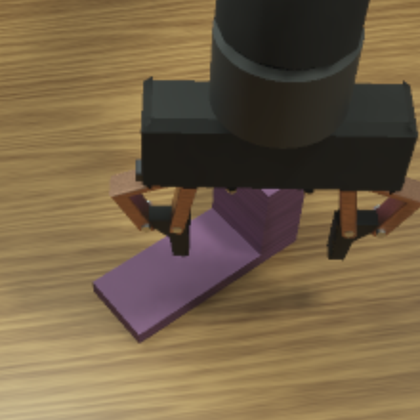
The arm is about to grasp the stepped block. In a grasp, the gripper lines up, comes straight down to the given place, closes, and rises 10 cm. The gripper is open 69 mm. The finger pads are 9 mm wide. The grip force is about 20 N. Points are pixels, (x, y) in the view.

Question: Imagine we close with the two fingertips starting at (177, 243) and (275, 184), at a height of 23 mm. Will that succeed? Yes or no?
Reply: Yes
